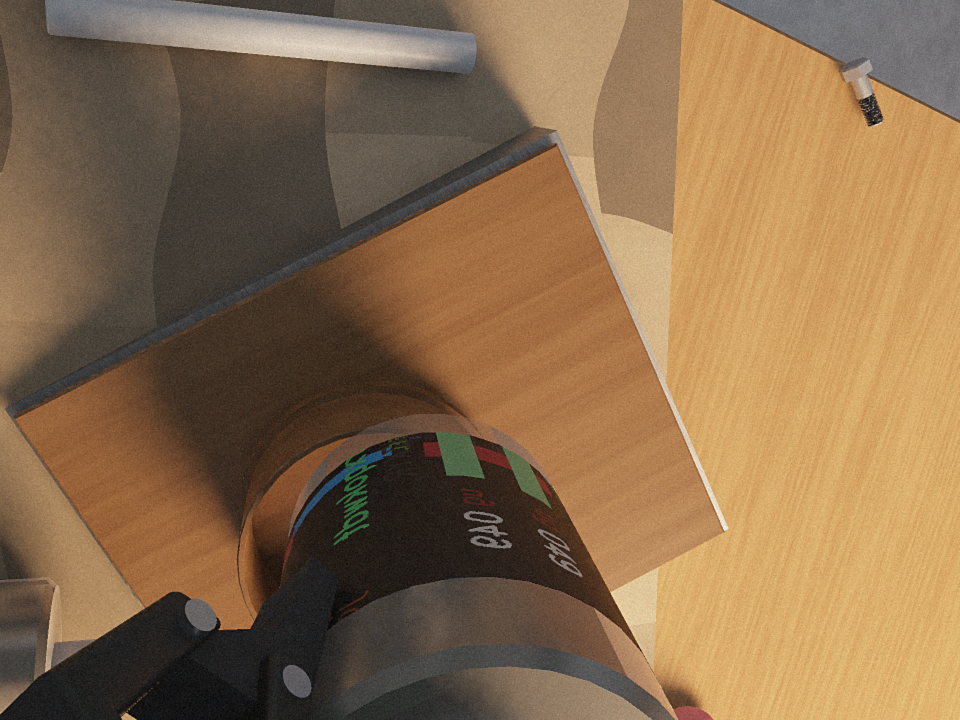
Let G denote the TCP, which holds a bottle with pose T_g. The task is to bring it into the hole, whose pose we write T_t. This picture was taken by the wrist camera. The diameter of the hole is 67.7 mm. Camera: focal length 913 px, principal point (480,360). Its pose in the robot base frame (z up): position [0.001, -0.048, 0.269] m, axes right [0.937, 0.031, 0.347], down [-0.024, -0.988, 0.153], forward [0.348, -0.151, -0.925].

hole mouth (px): (380,559)
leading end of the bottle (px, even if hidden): (427,541)
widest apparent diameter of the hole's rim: 269 px
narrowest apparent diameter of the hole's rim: 240 px
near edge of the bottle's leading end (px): (405,421)
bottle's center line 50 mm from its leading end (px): (447,659)
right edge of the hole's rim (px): (509,530)
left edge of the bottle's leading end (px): (300,567)
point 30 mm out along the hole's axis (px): (389,621)
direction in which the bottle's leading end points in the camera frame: [-0.13, -0.25, 0.96]
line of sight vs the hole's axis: 27°
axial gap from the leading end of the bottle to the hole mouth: 13.0 mm
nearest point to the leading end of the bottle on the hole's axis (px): (384,584)
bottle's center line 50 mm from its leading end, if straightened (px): (458,659)
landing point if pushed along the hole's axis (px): (421,518)
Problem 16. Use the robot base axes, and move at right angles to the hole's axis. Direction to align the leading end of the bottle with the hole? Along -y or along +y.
-y
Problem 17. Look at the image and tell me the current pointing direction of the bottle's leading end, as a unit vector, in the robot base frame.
[0.22, 0.10, -0.97]
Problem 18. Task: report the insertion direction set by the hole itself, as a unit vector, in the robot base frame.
[0.18, 0.10, -0.98]
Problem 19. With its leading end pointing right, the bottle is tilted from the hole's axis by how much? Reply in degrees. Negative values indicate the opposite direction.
2
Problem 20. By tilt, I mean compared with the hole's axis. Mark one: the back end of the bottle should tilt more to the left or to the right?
right
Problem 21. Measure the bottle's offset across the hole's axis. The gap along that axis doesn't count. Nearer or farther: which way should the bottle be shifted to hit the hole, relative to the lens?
Farther
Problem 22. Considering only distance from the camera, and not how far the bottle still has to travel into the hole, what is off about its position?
It is too close to the camera
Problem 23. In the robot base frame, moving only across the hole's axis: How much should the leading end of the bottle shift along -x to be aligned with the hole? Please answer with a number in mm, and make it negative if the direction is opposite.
9.8
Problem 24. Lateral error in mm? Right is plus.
12.1 mm
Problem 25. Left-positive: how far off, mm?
-12.1 mm
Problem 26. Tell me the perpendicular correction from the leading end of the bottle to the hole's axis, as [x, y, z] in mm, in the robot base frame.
[-9.8, -10.8, -2.9]
